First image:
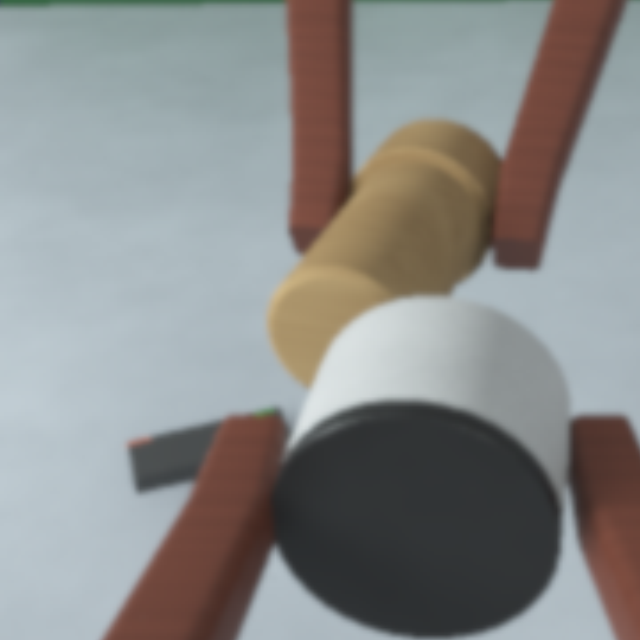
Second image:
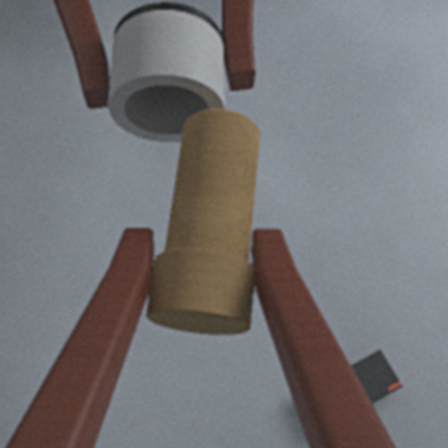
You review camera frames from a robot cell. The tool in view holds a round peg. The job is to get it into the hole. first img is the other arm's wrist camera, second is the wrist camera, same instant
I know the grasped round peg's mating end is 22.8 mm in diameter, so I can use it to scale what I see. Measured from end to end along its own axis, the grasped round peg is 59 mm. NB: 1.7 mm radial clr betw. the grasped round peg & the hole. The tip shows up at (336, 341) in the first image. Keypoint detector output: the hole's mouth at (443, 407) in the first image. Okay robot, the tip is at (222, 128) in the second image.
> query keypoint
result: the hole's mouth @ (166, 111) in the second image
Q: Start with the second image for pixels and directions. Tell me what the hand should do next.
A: Swing the round peg's rear end 7.1 deg to the right and 2.0 deg nearer to the camera, pivoting on its tip. Move the round peg 17 mm to the left and 4 mm further from the camera. Then guide it straight in.
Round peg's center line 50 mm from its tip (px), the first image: (428, 207)
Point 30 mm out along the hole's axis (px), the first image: (467, 300)
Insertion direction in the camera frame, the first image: [-0.15, 0.56, -0.82]
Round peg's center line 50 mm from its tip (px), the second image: (202, 290)
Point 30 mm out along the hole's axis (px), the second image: (164, 198)
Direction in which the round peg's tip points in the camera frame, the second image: [0.11, -0.92, 0.37]
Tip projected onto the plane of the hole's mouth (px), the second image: (221, 103)
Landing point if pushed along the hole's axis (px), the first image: (323, 374)

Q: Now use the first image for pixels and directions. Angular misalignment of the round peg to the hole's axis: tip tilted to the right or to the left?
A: Left

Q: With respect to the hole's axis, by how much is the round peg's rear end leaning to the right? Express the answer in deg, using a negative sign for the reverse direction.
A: 7.4
